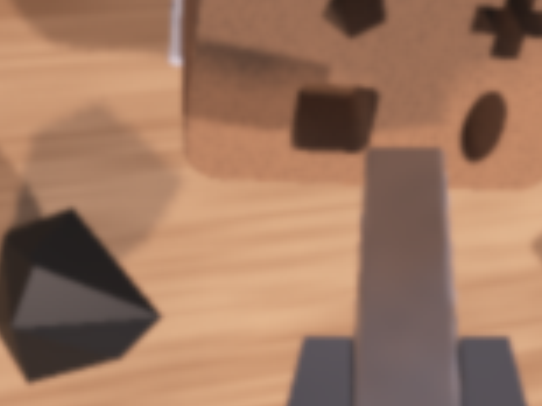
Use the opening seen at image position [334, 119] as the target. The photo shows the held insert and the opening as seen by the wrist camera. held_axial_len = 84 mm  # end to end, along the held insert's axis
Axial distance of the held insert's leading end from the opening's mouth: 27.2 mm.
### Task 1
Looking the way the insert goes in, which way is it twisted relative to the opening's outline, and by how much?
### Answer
Counterclockwise, 11.0°

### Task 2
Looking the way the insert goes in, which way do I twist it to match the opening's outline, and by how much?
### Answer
Clockwise, 11.0°

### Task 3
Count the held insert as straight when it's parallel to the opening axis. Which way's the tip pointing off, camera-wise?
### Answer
Away from the camera.

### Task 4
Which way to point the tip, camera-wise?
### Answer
Toward the camera.

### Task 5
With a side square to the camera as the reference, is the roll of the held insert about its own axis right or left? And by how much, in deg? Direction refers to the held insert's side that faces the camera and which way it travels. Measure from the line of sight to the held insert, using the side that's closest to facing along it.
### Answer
0.0°

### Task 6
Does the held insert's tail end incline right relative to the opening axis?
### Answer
no

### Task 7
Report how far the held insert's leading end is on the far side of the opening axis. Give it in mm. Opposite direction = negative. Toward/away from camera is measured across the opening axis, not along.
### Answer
-1

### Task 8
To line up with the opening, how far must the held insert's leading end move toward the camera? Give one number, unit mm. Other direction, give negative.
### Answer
-1
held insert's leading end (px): (405, 181)
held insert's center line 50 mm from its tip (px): (406, 341)
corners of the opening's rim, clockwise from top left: (299, 82), (382, 87), (367, 154), (287, 150)
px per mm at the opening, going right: 4.5
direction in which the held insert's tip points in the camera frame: [0.00, -0.47, 0.88]
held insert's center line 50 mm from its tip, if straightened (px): (459, 371)
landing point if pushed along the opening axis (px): (383, 104)
